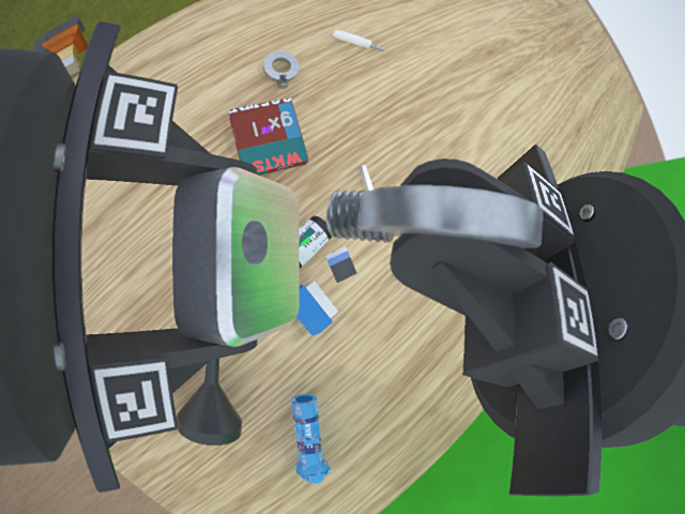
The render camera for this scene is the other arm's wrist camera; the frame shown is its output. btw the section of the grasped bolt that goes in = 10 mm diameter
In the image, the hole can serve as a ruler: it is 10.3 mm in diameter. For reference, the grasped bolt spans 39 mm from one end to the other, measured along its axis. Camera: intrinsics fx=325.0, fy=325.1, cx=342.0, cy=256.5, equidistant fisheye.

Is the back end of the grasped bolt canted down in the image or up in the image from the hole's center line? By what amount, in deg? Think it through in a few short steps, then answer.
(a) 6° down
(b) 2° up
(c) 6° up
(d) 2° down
Tip at (336, 214)
30 mm back along its center line: (490, 225)
If it were straight, that would be at (489, 209)
The difference has a component of 16.2 px down in the image
At about 5.53 px/mm, that's 16.2 / 5.53 = 2.9 mm
Its back end leans asin(2.9 / 30) = 6° that way, so its tip points up in the image
Final answer: a

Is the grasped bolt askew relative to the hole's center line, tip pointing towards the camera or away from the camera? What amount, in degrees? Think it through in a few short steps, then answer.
If it were straight, the grasped bolt would be seen about 69° from end-on
It's seen about 66° from end-on
Its back end leans 69 - 66 = 3° towards the camera, so its tip points away from the camera
Final answer: Away, 3°

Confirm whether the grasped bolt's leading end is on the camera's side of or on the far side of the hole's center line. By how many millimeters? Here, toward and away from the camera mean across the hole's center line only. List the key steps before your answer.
Tip at (336, 214), hole at (255, 242)
Gap along the axis ≈ 19.3 mm
Pushed straight in, it lands at (256, 218)
Its miss has a component of 1.7 px away from the camera
Scale that way ≈ 2.5 px/mm
Offset = 1.7 / 2.5 = 0.7 mm
Final answer: Far side, 0.7 mm

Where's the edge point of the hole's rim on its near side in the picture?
(241, 244)

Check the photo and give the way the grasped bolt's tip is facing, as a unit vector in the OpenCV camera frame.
[-0.92, -0.10, 0.38]

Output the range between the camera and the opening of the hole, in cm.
7.4 cm

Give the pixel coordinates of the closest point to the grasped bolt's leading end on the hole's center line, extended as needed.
(335, 241)
